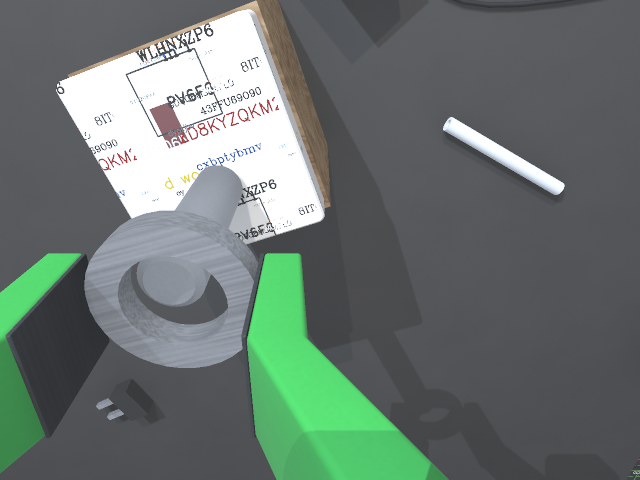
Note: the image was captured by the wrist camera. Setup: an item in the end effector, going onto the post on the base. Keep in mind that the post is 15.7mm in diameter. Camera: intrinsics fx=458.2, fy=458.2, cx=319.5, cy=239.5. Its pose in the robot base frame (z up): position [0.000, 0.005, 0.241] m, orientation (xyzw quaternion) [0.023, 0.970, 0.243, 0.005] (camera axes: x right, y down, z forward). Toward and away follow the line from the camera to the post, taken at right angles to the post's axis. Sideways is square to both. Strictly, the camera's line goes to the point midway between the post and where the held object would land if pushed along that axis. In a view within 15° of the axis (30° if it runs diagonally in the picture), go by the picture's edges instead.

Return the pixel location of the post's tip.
(169, 283)
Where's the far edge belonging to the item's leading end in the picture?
(155, 338)
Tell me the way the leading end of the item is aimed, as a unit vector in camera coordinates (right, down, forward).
[0.02, -0.48, 0.88]
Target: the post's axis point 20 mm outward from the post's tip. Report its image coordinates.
(137, 343)
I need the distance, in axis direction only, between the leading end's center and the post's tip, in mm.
2.2 mm
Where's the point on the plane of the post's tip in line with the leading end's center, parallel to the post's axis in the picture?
(185, 278)
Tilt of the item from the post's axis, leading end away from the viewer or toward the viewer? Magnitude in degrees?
Toward, 1°
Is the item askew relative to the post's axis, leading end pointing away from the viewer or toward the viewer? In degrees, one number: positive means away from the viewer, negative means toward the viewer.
-1
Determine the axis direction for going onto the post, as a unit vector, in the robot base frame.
[0.00, 0.00, -1.00]
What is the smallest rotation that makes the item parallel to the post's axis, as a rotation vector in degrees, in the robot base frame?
[0, -1, 0]
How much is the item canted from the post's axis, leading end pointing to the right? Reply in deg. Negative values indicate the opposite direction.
1
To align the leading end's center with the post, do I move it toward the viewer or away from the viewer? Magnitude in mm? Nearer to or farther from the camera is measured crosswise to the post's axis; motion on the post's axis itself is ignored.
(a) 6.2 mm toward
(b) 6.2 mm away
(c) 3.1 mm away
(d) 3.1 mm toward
c
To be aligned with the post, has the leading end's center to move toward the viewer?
No
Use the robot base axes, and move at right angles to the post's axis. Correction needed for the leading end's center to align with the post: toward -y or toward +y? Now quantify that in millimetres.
+y, 1.2 mm
